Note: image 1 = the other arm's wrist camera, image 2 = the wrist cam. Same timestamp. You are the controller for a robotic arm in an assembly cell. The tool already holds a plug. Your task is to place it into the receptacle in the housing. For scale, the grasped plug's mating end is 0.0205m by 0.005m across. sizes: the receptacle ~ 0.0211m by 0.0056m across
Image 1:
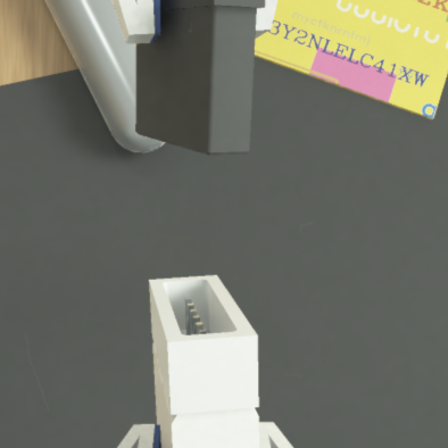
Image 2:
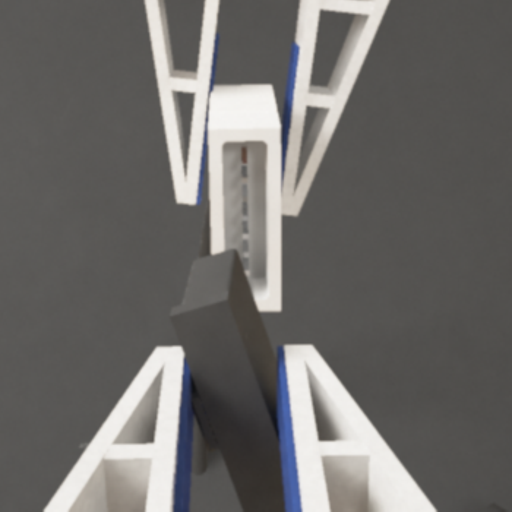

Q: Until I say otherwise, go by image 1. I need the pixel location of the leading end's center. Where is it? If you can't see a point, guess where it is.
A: (187, 143)

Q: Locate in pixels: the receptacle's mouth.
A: (195, 303)

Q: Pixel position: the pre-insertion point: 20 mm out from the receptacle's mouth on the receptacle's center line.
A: (188, 119)

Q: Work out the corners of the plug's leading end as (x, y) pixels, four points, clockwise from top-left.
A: (134, 133), (171, 133), (251, 154), (207, 155)

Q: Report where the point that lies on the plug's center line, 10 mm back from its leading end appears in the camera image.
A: (189, 50)

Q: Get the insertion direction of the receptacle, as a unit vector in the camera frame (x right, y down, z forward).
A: [0.04, 0.96, 0.26]

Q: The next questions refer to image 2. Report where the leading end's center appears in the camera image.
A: (245, 338)

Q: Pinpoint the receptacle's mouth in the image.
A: (245, 222)

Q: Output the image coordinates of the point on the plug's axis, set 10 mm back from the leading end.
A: (240, 382)

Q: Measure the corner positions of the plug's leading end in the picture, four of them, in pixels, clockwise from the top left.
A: (192, 259), (236, 246), (296, 414), (253, 426)

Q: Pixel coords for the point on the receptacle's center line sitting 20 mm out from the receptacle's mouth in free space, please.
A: (250, 293)

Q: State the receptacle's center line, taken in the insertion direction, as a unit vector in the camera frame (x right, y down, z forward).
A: [0.01, -0.29, 0.96]

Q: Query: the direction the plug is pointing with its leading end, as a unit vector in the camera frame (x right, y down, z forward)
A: [0.07, -0.23, 0.97]

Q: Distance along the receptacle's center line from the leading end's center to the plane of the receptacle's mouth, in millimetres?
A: 17.1 mm

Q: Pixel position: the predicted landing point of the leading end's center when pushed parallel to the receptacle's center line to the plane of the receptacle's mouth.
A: (242, 272)

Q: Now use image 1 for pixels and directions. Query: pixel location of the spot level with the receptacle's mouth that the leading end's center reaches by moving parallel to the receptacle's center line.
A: (192, 288)

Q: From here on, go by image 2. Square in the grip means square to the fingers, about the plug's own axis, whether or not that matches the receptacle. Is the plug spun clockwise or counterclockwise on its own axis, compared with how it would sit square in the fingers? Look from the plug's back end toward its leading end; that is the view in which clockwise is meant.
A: Counterclockwise

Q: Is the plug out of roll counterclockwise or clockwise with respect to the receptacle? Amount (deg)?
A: 18° counterclockwise

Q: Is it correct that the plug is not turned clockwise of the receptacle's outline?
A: Yes

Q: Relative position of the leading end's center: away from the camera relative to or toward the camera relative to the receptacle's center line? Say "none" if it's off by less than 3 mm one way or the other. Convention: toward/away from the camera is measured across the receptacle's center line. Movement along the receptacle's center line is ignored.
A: Away

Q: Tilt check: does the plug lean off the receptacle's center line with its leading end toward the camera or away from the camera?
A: Away

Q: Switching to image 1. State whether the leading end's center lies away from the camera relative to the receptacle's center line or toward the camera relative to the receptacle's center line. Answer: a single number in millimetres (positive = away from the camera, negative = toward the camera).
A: +6.7
